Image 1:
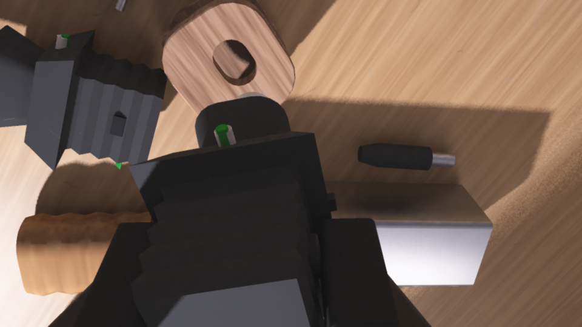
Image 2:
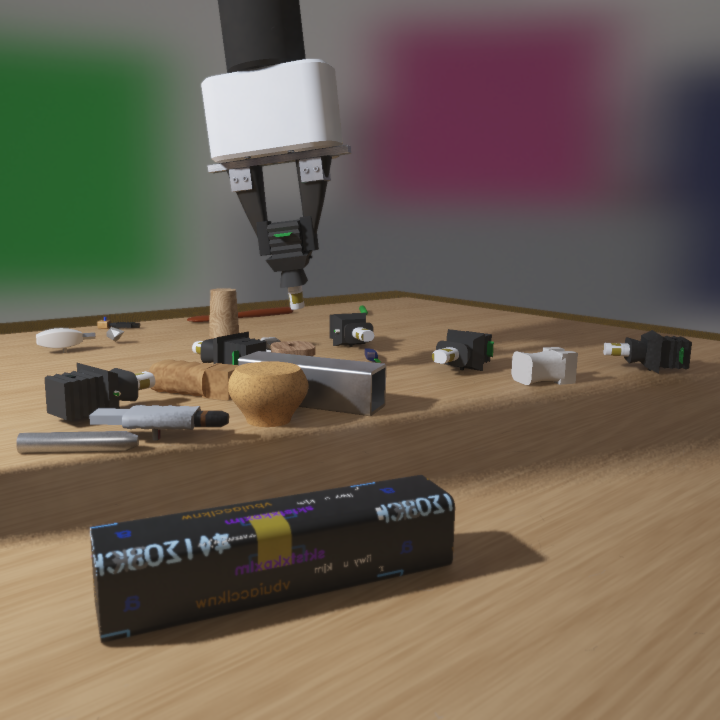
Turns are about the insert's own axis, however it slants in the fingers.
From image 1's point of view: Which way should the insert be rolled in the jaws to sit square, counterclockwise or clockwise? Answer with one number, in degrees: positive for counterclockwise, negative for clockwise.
-11
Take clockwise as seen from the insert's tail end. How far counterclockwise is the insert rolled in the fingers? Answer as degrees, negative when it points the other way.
11
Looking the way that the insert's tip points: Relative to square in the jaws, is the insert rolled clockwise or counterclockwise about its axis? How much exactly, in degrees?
Counterclockwise, 11°
